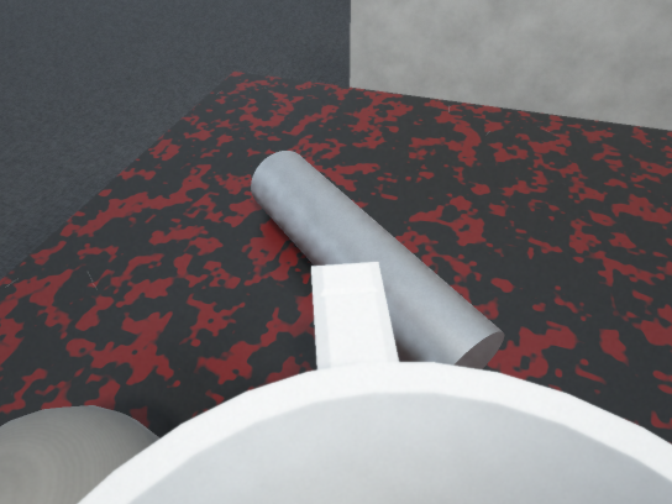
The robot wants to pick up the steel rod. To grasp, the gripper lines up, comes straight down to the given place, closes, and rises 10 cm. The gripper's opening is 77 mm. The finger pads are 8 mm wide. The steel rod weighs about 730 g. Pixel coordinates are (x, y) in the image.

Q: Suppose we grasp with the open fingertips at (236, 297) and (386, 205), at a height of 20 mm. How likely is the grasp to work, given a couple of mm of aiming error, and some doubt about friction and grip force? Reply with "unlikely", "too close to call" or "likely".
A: too close to call
